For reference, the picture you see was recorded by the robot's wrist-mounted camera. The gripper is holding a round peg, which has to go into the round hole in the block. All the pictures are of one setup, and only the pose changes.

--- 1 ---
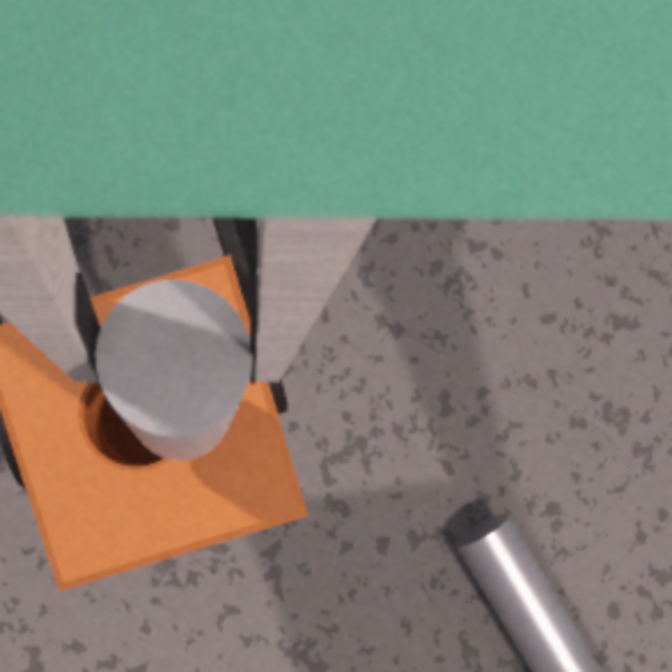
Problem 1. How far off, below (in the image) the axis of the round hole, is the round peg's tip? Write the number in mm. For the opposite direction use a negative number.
-0.4
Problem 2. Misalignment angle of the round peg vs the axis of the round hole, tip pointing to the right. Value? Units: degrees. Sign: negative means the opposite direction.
-2
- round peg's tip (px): [180, 409]

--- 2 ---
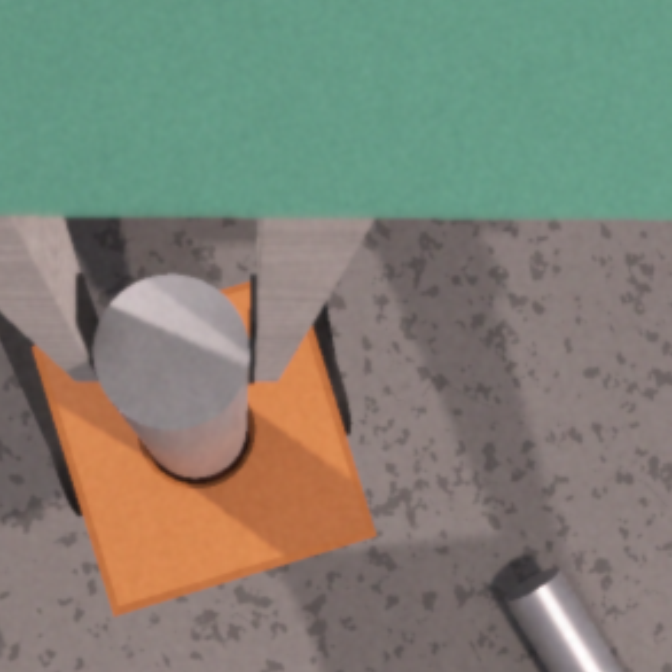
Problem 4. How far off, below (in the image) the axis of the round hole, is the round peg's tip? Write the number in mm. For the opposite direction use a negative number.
0.0
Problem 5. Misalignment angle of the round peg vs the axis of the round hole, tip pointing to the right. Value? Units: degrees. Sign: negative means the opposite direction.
0
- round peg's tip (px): [195, 427]

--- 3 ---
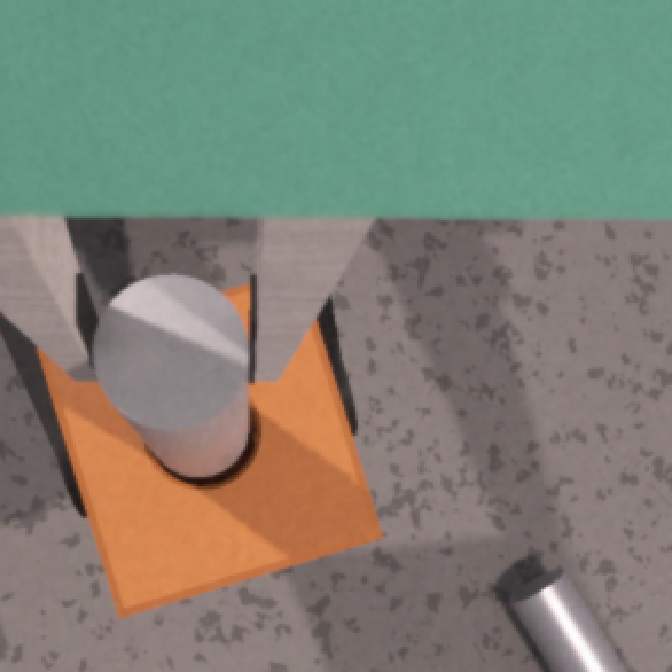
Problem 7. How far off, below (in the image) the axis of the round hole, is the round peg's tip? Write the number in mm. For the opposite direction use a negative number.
-0.4
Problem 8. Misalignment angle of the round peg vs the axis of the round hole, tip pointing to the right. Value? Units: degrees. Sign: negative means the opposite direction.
0
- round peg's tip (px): [198, 426]

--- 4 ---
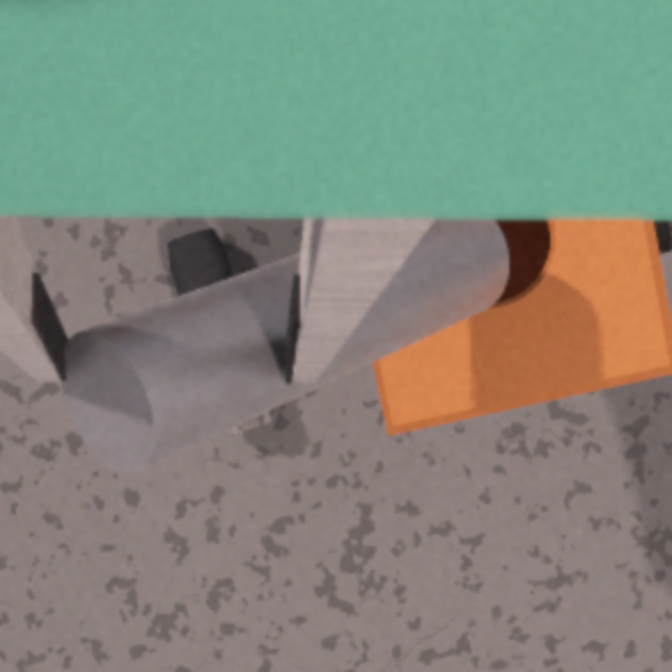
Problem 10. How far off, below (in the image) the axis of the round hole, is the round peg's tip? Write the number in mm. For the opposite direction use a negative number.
3.6
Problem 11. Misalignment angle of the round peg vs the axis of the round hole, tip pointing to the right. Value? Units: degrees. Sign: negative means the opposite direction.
29
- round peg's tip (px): [461, 257]
